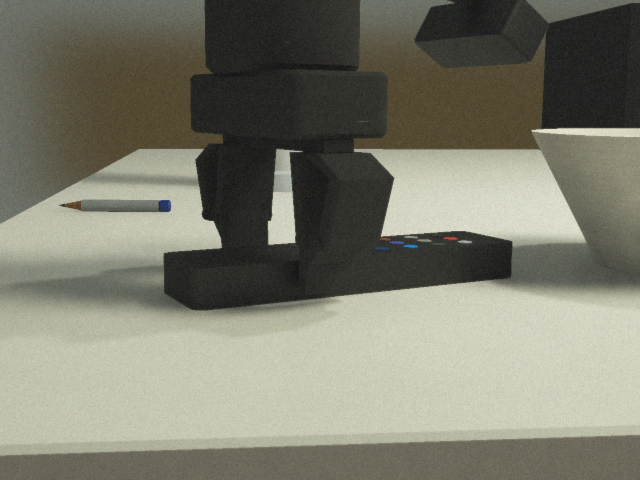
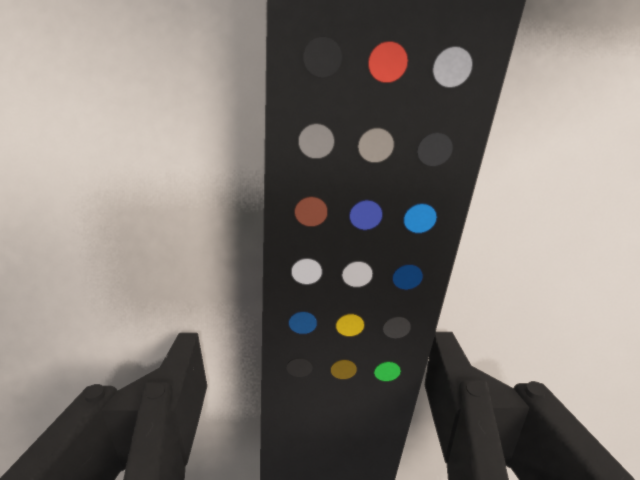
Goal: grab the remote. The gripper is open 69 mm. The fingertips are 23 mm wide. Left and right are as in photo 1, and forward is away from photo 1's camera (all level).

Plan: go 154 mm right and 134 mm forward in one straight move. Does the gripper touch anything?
Yes.
